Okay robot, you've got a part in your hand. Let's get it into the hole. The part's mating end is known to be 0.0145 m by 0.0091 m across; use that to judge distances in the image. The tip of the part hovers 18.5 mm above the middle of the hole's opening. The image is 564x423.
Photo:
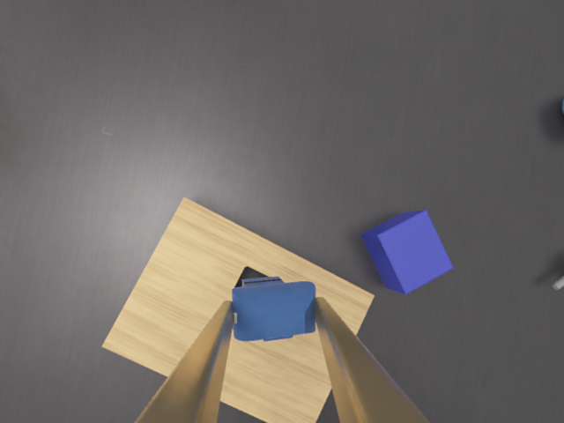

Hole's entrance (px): (256, 286)
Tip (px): (258, 285)
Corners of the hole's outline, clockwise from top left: (246, 266), (278, 282), (267, 305), (234, 289)
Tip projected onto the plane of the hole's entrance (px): (254, 279)
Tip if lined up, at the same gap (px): (261, 292)
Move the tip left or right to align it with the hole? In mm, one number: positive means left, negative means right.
-1
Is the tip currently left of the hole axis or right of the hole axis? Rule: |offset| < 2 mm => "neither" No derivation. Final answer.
neither
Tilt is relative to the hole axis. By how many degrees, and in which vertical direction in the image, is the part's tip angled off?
10° up
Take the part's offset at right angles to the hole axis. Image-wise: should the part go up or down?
Down
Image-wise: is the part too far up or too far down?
Too far up
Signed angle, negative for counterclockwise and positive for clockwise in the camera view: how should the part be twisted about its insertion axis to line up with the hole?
30°
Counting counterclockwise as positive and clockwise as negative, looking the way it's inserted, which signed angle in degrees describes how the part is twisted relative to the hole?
30°
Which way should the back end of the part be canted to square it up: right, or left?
It should be canted left.
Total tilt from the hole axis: 12°
